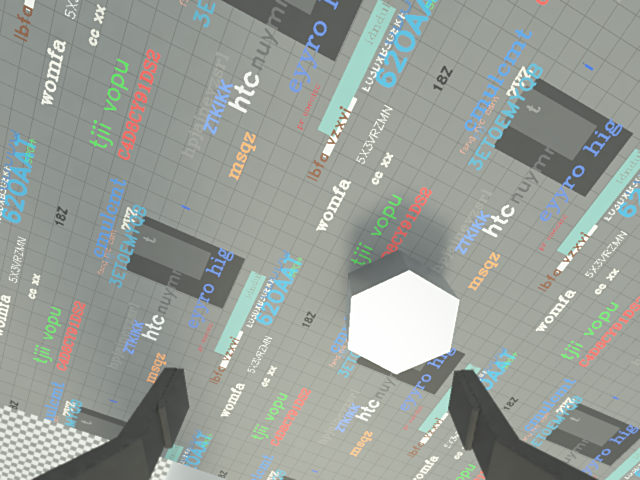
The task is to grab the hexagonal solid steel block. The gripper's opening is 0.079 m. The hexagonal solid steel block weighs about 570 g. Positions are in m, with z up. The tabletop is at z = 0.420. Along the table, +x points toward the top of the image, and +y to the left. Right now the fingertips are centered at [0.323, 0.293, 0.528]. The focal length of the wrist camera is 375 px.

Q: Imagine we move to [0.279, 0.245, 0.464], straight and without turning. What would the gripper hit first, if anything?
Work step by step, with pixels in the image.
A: Path of the gripper's tip: [318, 388] to [415, 366]
Height above the table: 0.108 m to 0.044 m
Nothing is in the way.
Answer: Nothing
